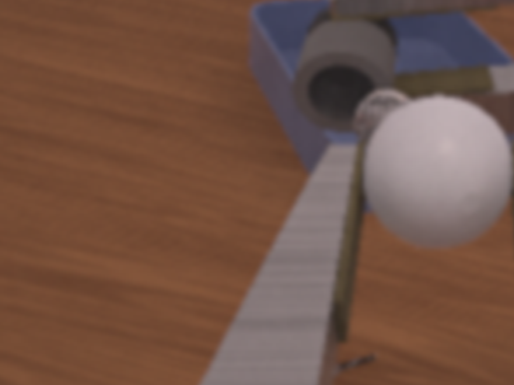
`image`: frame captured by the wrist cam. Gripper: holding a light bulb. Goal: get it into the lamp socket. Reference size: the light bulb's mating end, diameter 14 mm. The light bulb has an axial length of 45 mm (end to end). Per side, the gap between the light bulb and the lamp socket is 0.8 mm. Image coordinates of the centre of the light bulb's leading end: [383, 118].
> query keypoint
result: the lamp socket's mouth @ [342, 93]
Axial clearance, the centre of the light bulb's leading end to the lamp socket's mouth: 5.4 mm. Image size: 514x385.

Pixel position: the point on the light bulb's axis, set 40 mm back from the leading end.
[458, 191]

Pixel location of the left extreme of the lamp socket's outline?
[307, 88]

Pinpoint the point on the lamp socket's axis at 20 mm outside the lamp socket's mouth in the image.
[331, 150]

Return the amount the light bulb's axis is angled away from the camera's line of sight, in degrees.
28°

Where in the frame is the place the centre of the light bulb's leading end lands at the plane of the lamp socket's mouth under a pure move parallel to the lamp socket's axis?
[385, 104]

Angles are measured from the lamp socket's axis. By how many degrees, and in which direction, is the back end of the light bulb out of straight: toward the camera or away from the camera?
20°, toward the camera

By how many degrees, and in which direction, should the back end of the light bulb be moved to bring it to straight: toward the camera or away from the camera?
20°, away from the camera

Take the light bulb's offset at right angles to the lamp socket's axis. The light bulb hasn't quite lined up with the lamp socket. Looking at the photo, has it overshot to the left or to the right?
It has overshot to the right.

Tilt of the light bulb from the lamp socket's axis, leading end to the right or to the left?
left

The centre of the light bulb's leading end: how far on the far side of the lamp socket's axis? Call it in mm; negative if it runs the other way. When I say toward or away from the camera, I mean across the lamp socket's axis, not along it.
1.1
